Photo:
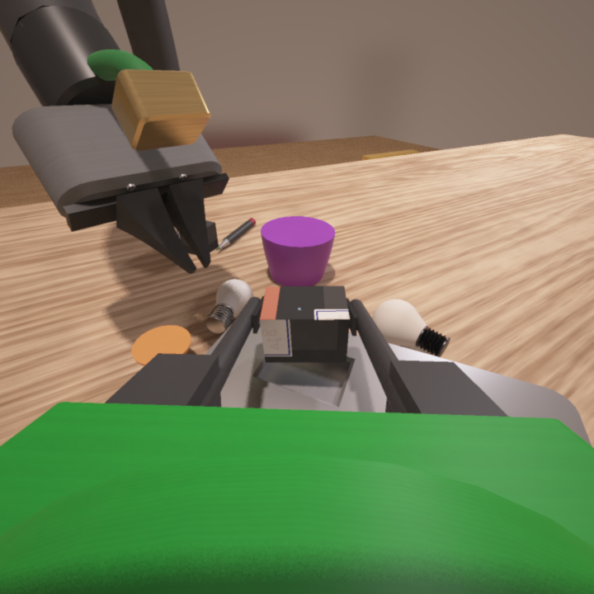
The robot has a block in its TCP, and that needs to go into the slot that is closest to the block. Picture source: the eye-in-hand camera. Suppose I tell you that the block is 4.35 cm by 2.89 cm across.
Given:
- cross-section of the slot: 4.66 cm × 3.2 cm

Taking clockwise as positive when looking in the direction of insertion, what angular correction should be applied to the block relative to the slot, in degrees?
20°

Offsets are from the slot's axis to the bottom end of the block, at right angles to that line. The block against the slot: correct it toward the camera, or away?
toward the camera

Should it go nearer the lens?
Yes

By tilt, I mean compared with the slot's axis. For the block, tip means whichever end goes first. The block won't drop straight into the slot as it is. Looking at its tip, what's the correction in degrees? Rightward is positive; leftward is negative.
-3°

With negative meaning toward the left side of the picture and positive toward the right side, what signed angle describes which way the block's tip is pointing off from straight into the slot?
+3°

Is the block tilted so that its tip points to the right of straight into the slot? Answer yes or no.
yes
